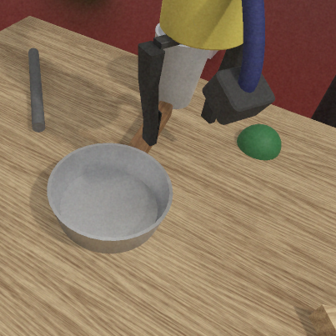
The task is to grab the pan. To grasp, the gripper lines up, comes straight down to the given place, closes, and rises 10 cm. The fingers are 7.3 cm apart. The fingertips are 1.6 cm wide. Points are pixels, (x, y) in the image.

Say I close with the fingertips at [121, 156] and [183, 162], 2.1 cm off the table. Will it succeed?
No.
